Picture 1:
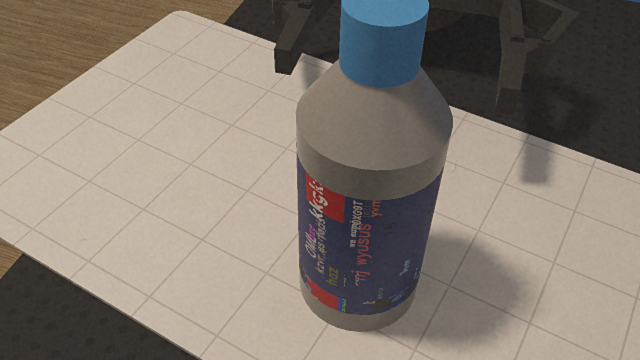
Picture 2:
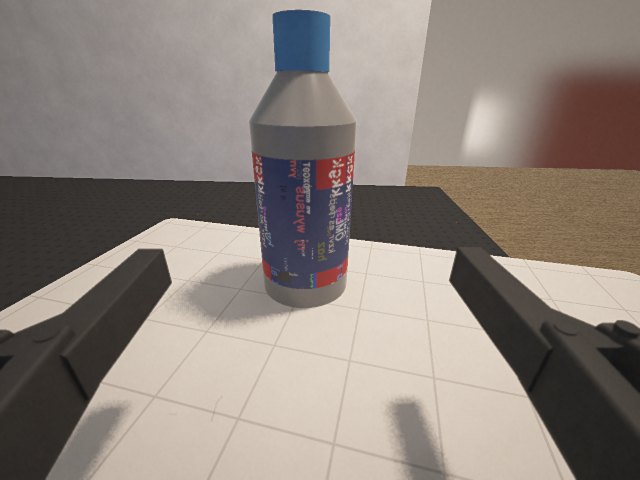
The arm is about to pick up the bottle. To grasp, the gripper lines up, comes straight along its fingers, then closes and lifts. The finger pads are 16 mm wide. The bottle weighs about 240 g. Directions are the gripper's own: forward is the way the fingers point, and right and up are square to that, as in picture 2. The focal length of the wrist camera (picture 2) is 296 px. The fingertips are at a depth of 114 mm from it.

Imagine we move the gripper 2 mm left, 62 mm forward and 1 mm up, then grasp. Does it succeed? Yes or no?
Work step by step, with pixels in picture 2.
Open fingertips: (211, 206) and (403, 206)
Their height above the table: 65 mm
Way in: clear.
The fingers overlap it by 11 mm from their tips.
They meet a corner or a slope.
That's too steep for friction to hold.
Answer: No
